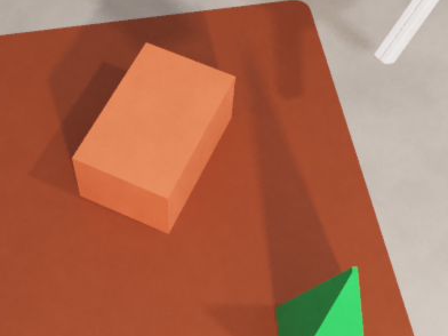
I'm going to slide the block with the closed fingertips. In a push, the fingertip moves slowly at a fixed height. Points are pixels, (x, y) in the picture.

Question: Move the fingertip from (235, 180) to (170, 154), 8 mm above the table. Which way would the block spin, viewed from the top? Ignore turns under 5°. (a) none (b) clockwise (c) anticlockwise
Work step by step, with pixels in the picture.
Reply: In the picture, it goes mostly left.
The center of mass is at (157, 136). Projected to the push's height, it's at (157, 149).
The push's line passes through the center of mass.
Pushing left, through the center of mass, slides it with almost no turn.
Answer: a
